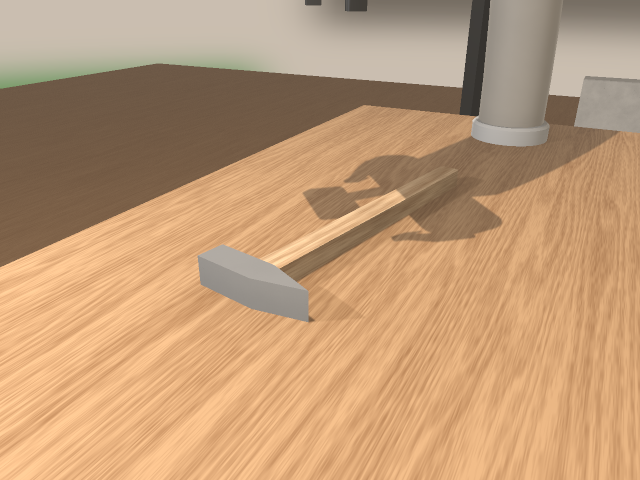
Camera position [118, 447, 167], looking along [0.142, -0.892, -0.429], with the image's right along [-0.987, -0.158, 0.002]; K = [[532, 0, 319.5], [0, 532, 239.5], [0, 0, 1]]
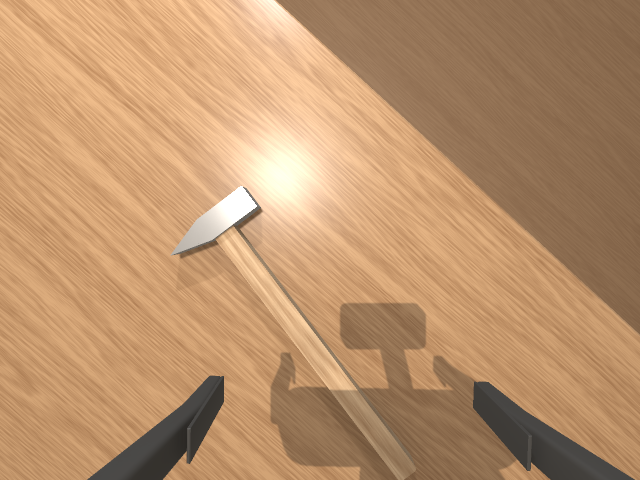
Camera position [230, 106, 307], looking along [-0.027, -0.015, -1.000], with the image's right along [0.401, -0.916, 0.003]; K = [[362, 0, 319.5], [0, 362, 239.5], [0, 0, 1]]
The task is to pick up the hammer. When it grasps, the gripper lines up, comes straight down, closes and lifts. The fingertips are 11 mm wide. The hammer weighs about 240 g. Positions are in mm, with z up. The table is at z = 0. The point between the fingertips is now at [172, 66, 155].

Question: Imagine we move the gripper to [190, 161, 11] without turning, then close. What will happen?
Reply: It's held firmly, and lifts cleanly.
